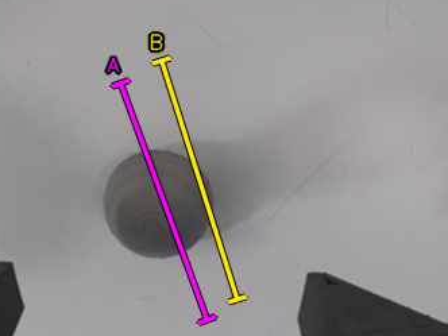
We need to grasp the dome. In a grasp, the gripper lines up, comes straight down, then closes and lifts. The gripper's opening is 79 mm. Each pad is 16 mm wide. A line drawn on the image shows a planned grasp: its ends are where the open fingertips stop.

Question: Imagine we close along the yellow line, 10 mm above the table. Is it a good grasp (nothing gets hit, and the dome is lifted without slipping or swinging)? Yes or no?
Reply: No
